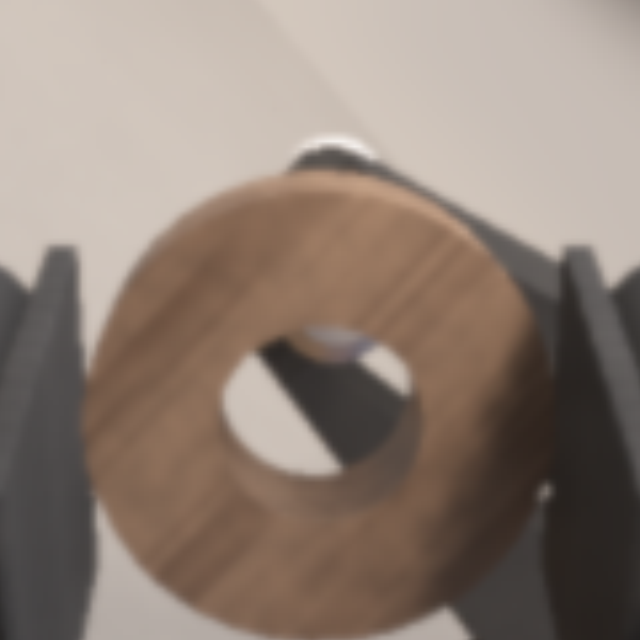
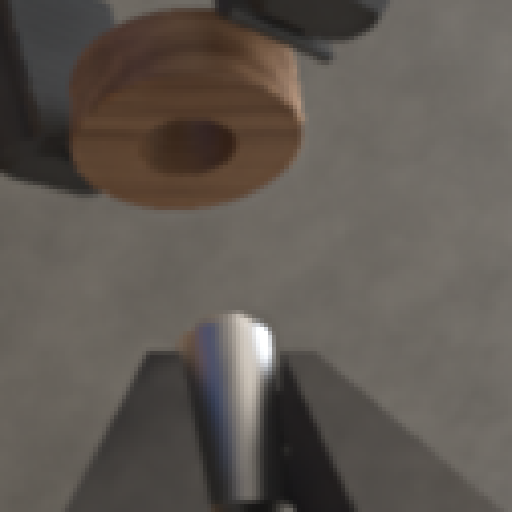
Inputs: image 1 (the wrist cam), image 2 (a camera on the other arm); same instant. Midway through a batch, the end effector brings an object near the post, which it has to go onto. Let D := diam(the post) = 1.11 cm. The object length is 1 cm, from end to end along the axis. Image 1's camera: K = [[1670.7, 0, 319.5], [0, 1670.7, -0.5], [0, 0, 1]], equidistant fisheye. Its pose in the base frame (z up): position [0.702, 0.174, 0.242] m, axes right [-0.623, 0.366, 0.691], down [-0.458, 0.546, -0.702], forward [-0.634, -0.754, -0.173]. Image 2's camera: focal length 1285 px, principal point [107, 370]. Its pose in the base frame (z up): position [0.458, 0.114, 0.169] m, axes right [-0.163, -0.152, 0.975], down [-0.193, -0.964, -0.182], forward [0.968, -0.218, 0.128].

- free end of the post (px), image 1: [336, 303]
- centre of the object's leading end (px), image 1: [315, 385]
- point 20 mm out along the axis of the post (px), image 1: [339, 359]
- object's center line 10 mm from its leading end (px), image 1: [321, 425]
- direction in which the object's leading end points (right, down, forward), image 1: [-0.04, -0.02, 1.00]
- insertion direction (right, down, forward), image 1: [0.00, -0.02, 1.00]
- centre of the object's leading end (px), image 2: [187, 148]
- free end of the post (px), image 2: [220, 328]
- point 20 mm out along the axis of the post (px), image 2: [203, 189]
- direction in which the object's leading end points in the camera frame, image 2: [0.04, 0.90, -0.43]
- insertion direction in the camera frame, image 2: [0.06, 0.89, -0.46]
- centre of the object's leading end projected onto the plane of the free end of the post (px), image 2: [208, 334]
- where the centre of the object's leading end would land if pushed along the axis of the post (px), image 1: [316, 304]
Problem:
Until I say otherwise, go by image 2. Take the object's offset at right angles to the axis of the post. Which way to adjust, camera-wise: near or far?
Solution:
Near.
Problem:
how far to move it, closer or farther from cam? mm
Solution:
closer, 1.0 mm
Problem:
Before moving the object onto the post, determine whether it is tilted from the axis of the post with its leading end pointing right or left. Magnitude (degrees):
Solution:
2° left
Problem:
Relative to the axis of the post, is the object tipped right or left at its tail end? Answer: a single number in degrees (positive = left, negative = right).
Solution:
-2
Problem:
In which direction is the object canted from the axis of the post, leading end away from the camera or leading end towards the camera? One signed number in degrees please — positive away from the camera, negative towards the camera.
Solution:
1
